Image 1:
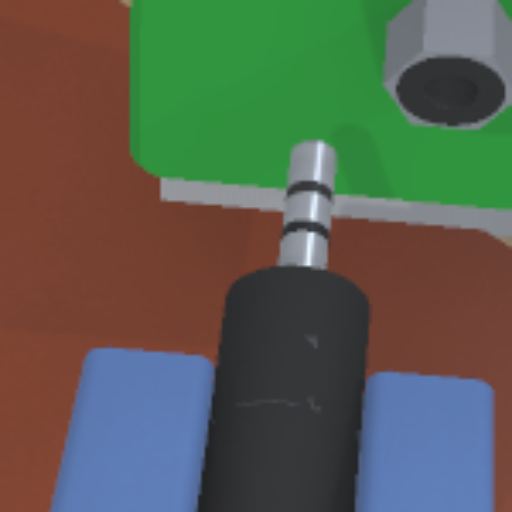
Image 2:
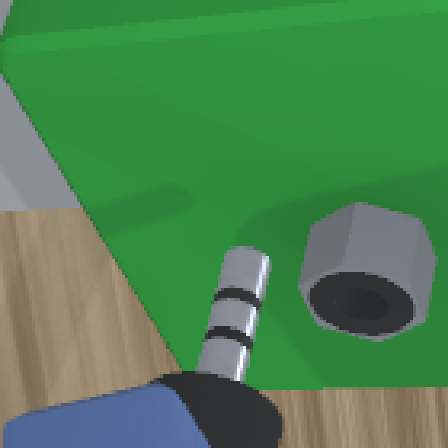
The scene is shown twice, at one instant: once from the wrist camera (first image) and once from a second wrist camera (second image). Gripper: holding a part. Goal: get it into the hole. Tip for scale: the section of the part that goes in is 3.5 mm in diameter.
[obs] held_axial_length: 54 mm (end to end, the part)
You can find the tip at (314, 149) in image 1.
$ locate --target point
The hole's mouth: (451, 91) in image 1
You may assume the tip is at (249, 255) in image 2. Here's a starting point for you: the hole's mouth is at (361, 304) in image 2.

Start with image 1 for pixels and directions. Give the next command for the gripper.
Shift the part 10.0 mm right and 5.2 mm towards the camera. Then push it straight in.
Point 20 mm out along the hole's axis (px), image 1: (439, 318)
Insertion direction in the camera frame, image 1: [0.02, -0.71, 0.71]
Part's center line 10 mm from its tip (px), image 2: (222, 366)
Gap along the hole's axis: 2.5 mm
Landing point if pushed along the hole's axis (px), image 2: (255, 229)
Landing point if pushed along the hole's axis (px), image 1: (317, 124)
